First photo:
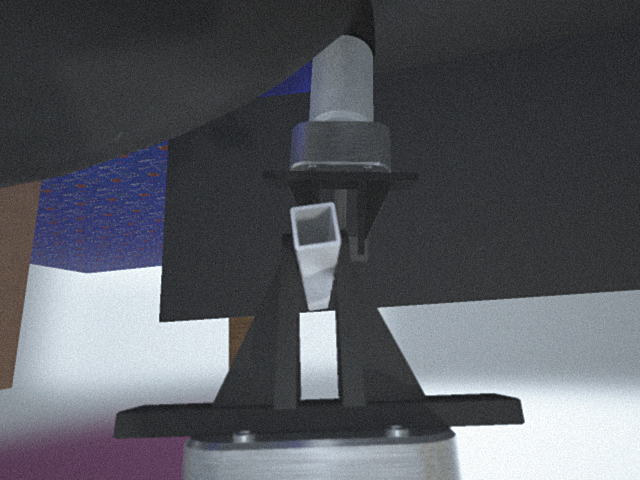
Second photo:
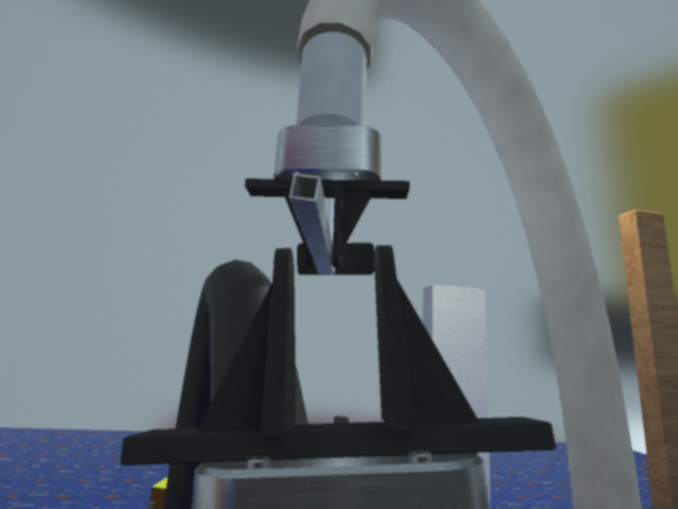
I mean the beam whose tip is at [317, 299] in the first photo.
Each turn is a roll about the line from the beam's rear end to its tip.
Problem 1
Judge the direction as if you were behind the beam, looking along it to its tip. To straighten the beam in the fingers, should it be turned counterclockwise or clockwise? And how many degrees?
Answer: Clockwise, 7°
